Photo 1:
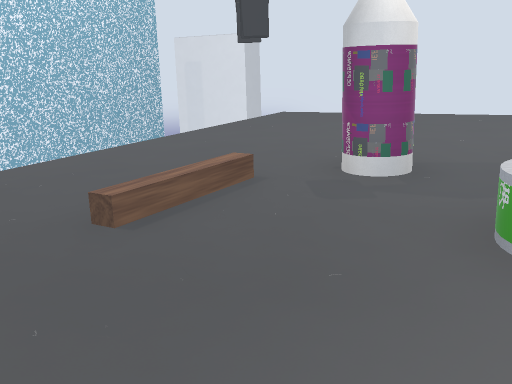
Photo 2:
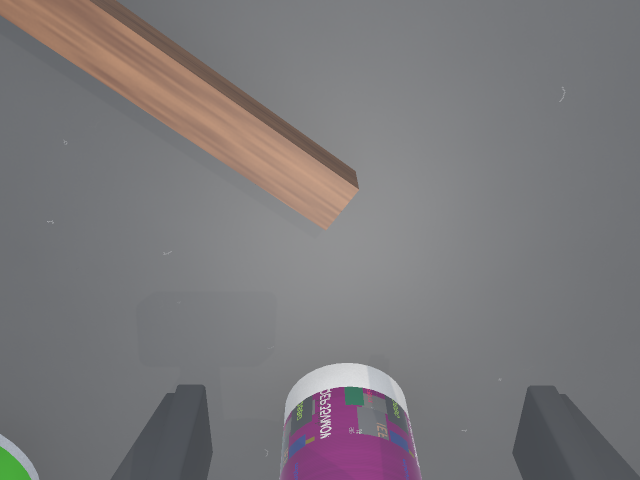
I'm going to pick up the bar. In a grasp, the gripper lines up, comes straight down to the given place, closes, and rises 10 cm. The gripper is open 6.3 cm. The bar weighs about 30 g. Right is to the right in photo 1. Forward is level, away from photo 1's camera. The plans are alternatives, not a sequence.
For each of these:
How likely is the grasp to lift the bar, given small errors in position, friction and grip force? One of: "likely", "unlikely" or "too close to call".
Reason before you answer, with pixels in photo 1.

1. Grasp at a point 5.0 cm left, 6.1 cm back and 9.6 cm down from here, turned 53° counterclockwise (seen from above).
Open fingertips: (148, 181) and (218, 191)
Their height above the table: 0.7 cm
Way in: clear.
The fingers overlap it by 1.2 cm from their tips.
Width at the pads: 1.8 cm
Once gripped, the pads press on it head-on.
Weight: about 30 g
Center of mass: (184, 183), 0.1 cm horizontally from the middle of where it's gripped
The pads can hold that.
Answer: likely

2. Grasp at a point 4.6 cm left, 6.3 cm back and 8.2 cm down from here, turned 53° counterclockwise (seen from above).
Open fingertips: (152, 162) and (224, 169)
Their height above the table: 2.1 cm
Way in: clear.
Between the pads: nothing. They close 0.3 cm short of it.
Answer: unlikely

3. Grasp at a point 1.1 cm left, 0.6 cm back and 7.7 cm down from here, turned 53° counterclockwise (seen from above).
Open fingertips: (208, 142) and (276, 147)
Their height above the table: 2.6 cm
Way in: clear.
Between the pads: nothing. They close 0.7 cm short of it.
Answer: unlikely

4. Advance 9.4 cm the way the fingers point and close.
Open fingertips: (253, 157) and (258, 171)
Their height above the table: 0.9 cm
Way in: clear.
The fingers overlap it by 0.9 cm from their tips.
They only catch its edge, so the first finger pushes it aside.
Answer: unlikely

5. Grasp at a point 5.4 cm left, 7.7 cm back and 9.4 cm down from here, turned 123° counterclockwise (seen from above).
Open fingertips: (126, 197) and (213, 181)
Their height above the table: 0.9 cm
Way in: a finger hits the bar at (211, 165).
Answer: unlikely

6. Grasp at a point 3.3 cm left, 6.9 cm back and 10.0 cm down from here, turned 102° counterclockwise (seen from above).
Open fingertips: (158, 197) and (252, 188)
Their height above the table: 0.4 cm
Way in: a finger hits the bar at (150, 178).
Answer: unlikely
